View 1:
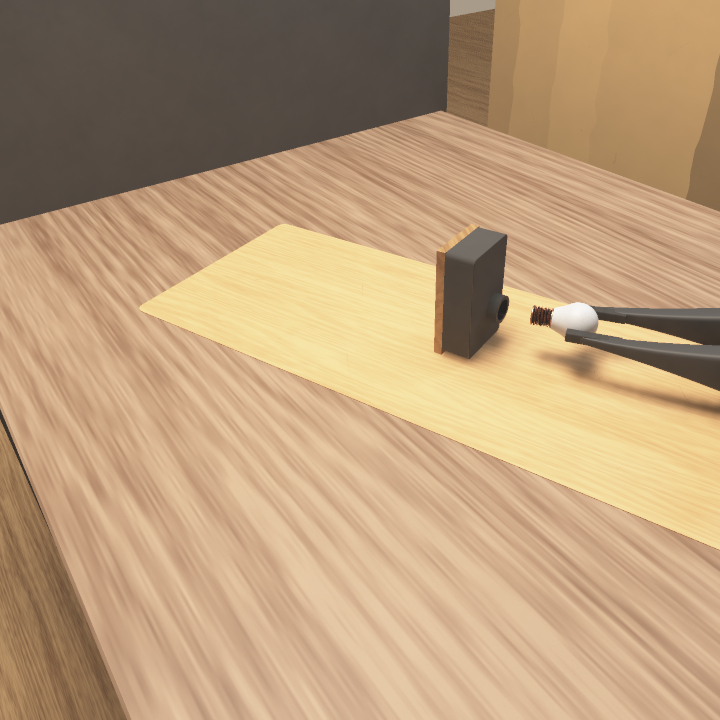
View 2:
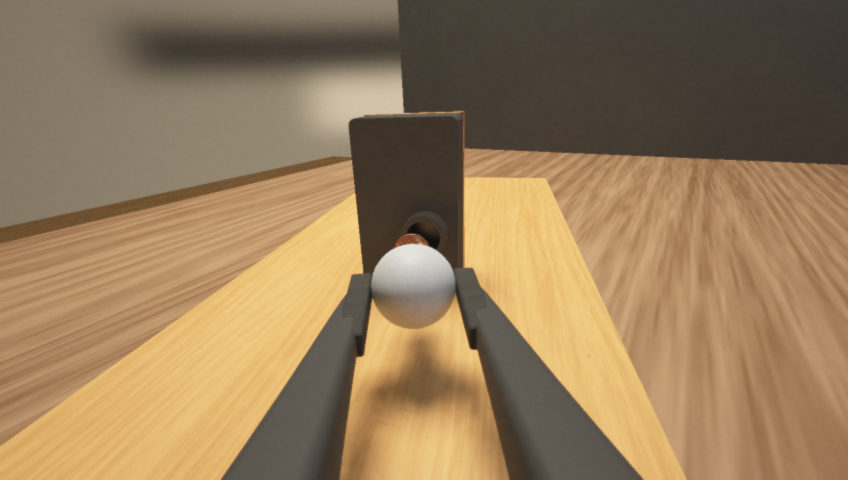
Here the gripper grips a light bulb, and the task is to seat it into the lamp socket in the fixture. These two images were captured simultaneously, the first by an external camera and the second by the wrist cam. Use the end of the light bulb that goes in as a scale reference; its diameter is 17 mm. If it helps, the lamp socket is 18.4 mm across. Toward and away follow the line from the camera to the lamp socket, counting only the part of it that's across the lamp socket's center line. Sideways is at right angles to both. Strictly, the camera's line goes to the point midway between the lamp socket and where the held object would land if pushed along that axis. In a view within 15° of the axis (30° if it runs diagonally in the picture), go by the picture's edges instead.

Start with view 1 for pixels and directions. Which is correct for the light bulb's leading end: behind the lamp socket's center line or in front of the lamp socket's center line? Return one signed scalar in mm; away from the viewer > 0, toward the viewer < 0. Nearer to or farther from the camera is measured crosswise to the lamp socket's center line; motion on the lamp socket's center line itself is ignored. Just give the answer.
-2
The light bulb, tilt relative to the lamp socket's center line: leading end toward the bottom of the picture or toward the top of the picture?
Down
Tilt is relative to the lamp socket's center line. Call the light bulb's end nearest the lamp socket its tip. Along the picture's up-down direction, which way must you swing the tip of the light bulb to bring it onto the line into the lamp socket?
Upward
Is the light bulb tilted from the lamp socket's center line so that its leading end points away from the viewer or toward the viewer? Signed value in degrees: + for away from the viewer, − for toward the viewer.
-12
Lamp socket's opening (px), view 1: [502, 309]
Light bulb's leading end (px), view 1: [531, 314]
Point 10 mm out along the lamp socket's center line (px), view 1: [513, 313]
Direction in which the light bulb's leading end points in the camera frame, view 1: [-0.93, -0.19, 0.32]
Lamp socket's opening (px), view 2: [422, 238]
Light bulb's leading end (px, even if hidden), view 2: [411, 249]
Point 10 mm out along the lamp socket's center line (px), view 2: [419, 245]
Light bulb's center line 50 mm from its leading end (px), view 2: [414, 303]
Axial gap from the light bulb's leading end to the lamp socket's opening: 26 mm
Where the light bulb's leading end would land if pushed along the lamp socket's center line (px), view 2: [422, 231]
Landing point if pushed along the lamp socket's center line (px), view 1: [503, 306]
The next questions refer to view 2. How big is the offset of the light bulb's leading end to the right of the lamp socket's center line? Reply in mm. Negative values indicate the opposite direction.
-2
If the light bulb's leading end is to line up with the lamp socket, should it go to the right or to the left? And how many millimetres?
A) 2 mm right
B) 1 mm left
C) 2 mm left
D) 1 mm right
A
